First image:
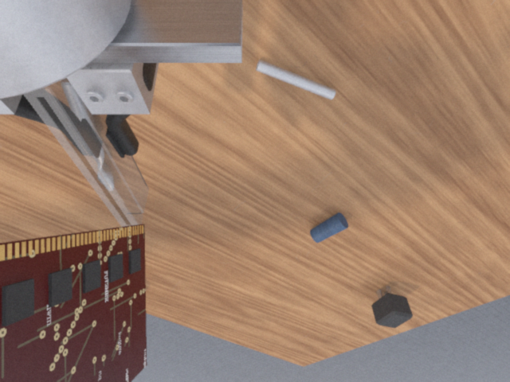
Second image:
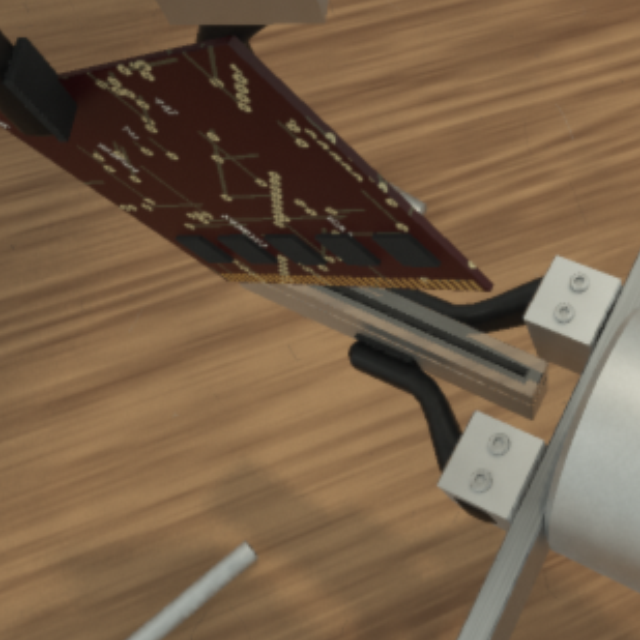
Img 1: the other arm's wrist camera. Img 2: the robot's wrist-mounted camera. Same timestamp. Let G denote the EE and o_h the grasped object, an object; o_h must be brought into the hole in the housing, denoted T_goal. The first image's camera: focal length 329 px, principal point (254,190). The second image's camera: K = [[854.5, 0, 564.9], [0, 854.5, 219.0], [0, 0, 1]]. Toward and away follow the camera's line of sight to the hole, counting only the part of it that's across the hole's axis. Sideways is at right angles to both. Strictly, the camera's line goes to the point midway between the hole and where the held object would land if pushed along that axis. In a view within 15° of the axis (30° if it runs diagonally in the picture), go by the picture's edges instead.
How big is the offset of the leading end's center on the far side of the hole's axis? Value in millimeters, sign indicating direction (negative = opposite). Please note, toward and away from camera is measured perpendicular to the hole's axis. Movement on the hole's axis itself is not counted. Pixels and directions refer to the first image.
-2.2
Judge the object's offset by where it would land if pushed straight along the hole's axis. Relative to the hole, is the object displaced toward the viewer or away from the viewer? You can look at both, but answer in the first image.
Toward the viewer
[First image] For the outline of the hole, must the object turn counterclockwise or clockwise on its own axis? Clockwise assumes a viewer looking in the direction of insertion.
Clockwise
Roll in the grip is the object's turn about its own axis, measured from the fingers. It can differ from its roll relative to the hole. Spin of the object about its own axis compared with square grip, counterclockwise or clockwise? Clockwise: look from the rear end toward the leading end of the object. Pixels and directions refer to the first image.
Clockwise
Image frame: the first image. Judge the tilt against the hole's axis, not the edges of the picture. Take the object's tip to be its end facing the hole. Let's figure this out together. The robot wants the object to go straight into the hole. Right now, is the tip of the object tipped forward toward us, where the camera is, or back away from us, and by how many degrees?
Forward toward us, 28 degrees.
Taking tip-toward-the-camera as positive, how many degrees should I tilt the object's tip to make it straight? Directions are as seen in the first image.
-28 degrees
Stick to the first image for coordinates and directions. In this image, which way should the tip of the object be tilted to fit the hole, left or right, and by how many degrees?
Right, 17 degrees
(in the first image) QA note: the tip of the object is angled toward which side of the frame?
Left
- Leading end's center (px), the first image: (89,231)
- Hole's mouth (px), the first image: (95,177)
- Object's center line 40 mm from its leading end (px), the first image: (90,353)
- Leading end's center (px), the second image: (345,283)
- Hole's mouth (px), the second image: (375,304)
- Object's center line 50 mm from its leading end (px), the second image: (139,122)
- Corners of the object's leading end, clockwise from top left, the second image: (236,276), (487,284), (484,292), (233,282)
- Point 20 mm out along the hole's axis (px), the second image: (358,269)
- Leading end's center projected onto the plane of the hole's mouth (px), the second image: (366,320)
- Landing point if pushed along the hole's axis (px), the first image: (106,177)
